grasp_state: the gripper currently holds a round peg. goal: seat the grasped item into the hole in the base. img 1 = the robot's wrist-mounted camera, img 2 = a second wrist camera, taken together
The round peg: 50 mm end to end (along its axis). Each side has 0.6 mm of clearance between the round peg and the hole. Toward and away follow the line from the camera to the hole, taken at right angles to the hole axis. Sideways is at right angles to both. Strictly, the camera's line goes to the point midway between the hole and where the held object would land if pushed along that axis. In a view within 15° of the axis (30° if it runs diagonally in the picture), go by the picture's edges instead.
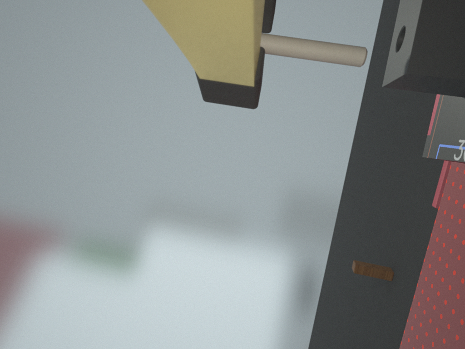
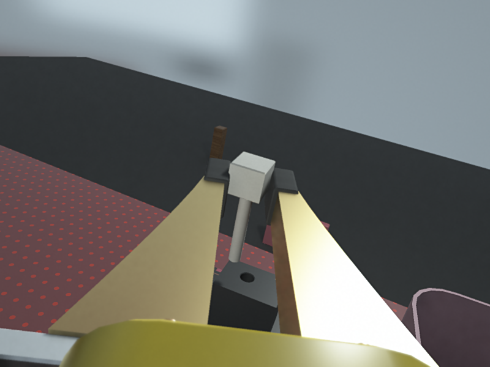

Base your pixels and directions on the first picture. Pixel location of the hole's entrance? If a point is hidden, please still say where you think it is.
(400, 39)
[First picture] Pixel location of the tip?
(364, 57)
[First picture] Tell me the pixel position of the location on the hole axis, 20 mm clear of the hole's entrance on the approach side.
(330, 32)
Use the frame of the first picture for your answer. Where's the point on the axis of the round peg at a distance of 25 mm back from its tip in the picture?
(278, 45)
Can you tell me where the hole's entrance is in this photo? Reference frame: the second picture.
(247, 277)
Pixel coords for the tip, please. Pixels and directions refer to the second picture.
(234, 259)
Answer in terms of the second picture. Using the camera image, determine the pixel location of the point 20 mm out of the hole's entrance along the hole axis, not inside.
(255, 241)
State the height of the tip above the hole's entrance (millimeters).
9.4 mm
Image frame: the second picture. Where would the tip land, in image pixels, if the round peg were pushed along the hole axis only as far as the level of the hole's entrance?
(230, 275)
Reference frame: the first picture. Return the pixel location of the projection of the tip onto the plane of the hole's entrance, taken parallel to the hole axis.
(399, 61)
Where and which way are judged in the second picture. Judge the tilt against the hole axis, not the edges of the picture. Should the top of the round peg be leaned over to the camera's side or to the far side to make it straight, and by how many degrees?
To the far side, 4 degrees.
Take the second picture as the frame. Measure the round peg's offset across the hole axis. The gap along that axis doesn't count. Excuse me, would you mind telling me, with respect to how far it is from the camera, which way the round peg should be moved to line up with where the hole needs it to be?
Farther from the camera
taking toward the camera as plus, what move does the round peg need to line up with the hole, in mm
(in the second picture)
-1.9 mm
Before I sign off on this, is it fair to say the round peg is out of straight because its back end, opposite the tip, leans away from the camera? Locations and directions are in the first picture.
No
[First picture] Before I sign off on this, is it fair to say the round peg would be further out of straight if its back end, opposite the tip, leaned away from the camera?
No
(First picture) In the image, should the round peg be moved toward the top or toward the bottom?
Top
